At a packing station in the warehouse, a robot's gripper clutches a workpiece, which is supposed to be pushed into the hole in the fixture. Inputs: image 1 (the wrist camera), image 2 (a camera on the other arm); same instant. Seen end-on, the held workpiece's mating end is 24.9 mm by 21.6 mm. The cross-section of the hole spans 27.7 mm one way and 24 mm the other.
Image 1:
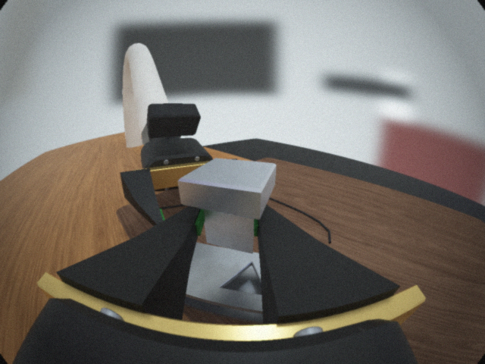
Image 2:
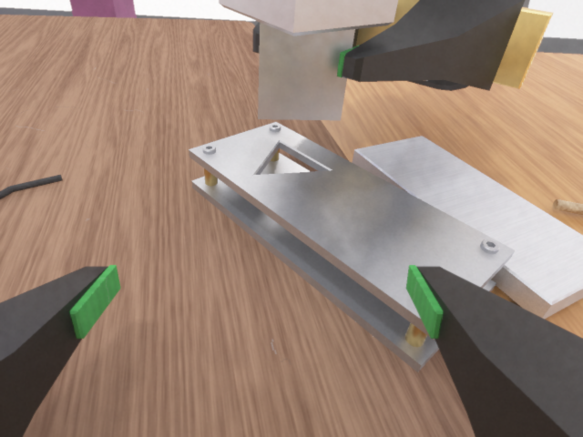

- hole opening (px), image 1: (246, 280)
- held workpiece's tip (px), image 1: (233, 239)
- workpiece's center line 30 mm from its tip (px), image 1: (232, 188)
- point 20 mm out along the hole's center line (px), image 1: (247, 257)
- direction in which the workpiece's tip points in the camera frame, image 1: [0.00, 0.93, 0.38]
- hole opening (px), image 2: (288, 160)
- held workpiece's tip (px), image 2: (296, 110)
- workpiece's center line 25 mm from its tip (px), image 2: (303, 22)
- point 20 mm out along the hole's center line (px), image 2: (292, 109)
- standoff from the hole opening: 24.5 mm
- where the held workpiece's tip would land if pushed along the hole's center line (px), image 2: (290, 176)
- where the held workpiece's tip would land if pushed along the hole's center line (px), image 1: (234, 269)
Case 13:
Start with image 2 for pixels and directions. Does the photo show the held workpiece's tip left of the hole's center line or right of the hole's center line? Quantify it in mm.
right, 1.3 mm
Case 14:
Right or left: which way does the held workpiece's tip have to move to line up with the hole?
left
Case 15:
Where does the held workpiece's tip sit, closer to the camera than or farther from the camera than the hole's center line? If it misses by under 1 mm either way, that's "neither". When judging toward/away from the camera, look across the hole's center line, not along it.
closer
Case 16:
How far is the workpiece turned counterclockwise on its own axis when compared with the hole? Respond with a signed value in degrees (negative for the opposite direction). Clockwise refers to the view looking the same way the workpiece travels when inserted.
-6
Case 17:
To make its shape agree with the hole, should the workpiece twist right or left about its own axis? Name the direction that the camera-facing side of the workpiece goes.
right
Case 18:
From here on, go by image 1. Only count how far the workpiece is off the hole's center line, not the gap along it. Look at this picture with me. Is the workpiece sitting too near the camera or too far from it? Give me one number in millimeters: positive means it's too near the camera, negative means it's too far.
-8.9 mm
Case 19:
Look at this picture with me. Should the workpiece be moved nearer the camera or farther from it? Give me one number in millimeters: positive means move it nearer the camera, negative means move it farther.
+8.9 mm
